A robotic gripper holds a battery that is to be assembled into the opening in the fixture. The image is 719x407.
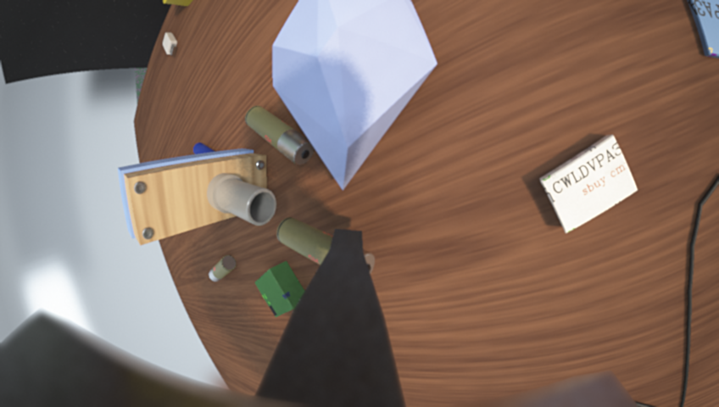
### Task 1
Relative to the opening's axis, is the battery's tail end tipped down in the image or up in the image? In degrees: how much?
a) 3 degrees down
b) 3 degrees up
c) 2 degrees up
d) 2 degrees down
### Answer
a
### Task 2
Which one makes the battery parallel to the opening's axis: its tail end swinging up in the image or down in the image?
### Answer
up
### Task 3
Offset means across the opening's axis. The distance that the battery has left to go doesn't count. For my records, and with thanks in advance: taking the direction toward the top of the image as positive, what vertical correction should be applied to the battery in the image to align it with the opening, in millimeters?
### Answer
+5.6 mm
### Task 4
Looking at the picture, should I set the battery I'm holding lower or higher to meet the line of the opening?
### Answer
higher
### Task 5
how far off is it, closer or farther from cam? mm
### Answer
farther, 19.7 mm
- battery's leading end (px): [287, 230]
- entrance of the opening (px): [262, 207]
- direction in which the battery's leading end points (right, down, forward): [-0.79, -0.26, 0.56]
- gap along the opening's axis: 0.16 cm
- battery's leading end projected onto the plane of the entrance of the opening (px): [285, 229]
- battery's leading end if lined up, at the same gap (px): [264, 208]
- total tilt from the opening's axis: 4 degrees
